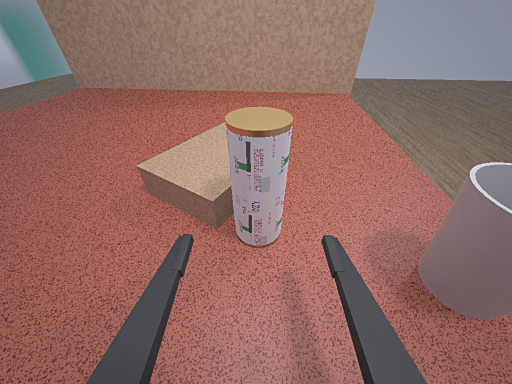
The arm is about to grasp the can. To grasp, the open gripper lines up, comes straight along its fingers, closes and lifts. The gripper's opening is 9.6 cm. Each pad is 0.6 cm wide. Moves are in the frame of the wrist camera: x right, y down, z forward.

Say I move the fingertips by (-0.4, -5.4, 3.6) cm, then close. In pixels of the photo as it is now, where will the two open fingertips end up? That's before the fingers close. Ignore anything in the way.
(201, 170) and (305, 170)

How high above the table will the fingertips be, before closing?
8.6 cm

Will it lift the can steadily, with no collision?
Yes
